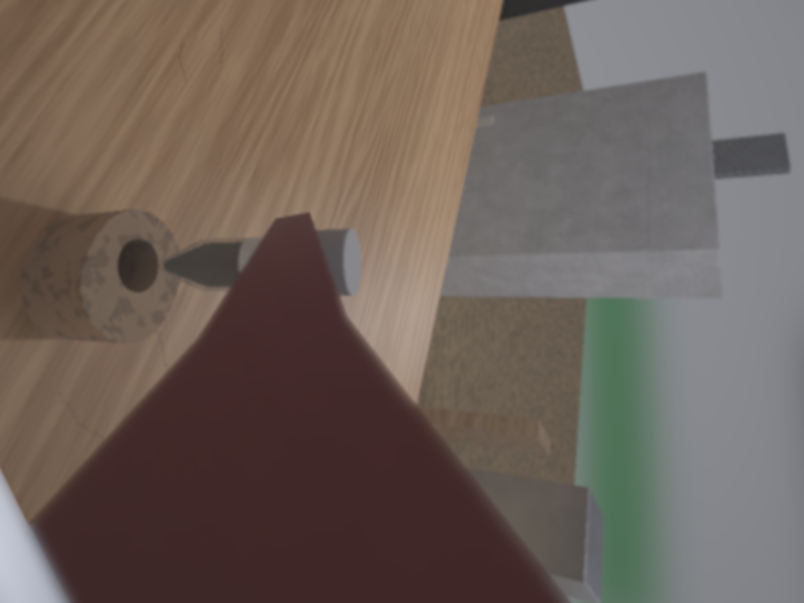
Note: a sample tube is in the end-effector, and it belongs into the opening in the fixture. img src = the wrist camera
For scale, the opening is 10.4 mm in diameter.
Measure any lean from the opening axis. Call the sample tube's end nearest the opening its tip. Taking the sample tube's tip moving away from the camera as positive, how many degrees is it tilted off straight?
-14°
